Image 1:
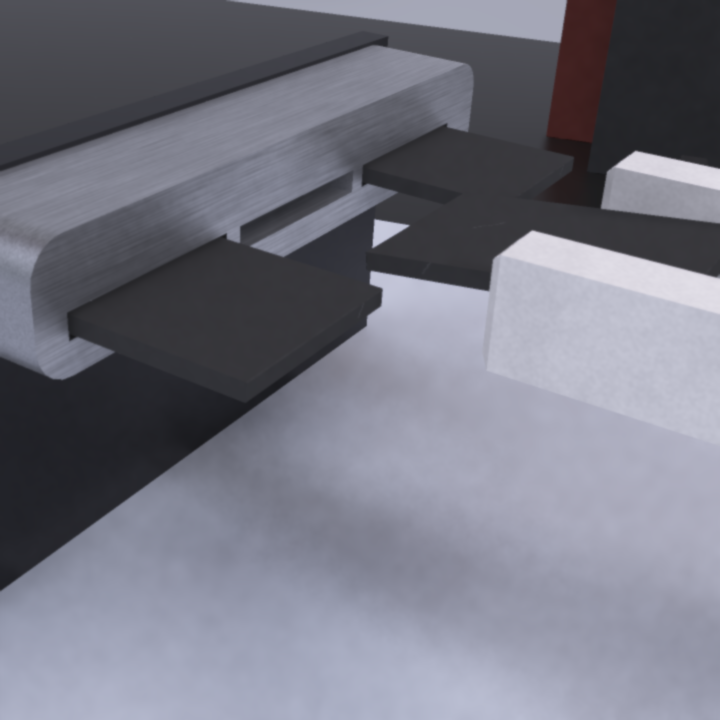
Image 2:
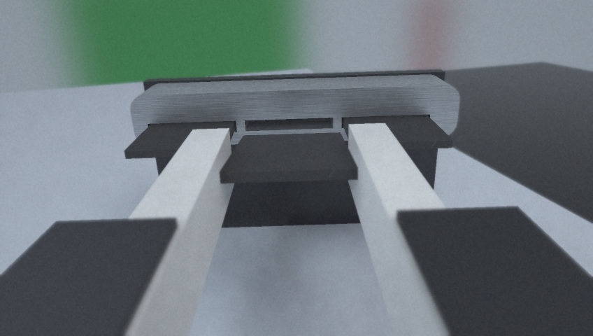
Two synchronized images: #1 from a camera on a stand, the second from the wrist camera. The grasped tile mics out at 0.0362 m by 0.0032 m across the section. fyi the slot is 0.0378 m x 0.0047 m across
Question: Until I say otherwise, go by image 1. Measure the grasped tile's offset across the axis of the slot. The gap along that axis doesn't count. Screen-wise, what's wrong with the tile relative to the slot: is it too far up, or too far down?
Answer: It's too far up on the screen.

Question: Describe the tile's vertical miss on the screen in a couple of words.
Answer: Too far up

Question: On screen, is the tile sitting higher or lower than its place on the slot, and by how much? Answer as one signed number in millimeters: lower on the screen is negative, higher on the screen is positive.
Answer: +2.4 mm

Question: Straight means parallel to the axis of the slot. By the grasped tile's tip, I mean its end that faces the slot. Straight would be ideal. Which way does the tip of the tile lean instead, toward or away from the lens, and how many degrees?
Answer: Away from the lens, 4°

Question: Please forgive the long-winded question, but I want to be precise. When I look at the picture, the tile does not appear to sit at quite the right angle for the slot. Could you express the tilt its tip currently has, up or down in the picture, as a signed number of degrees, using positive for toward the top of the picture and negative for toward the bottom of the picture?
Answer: -7°

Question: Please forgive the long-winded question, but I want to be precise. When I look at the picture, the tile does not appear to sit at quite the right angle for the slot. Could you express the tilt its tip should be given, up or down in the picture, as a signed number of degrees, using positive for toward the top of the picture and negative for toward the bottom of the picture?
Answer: +7°
